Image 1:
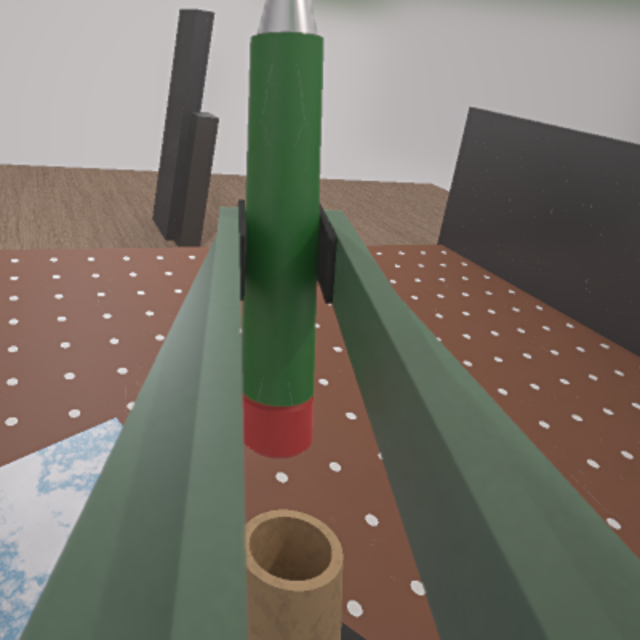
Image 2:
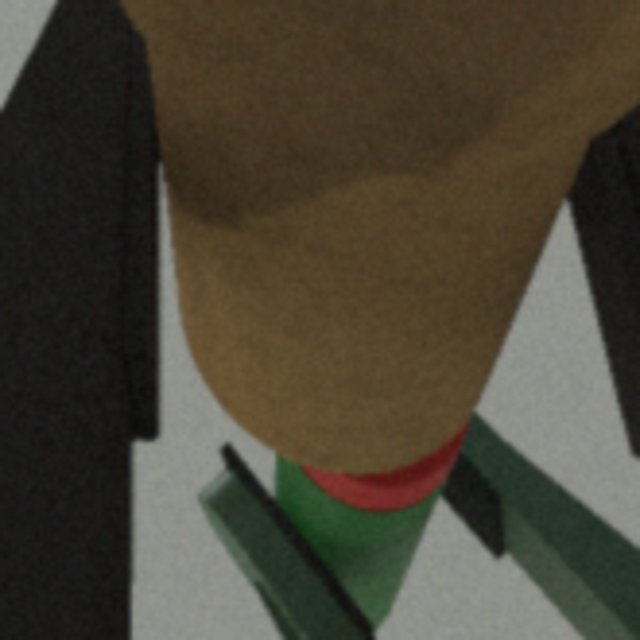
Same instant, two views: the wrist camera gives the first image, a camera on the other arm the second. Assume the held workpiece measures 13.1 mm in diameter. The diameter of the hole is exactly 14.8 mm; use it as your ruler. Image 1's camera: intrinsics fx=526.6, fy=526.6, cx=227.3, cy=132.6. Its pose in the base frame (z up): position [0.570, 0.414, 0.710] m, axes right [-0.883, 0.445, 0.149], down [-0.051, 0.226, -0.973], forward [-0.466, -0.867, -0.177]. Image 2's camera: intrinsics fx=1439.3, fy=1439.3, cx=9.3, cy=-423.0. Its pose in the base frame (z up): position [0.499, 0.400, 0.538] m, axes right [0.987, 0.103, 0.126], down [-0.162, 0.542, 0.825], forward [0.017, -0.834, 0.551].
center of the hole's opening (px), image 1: [290, 546]
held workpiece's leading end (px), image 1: [275, 439]
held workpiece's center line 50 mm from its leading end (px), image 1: [283, 157]
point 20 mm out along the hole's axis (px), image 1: [293, 434]
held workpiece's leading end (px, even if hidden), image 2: [375, 374]
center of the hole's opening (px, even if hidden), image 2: [334, 294]
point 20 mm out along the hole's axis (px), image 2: [322, 387]
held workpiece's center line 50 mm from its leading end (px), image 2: [342, 524]
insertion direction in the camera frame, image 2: [-0.12, -0.68, -0.72]
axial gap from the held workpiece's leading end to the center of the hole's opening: 20.0 mm
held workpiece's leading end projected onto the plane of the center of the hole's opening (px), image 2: [395, 279]
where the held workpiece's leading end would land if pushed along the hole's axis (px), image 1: [272, 552]

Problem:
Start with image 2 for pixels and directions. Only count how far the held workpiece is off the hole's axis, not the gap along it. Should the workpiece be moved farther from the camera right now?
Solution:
No

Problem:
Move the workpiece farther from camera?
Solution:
No
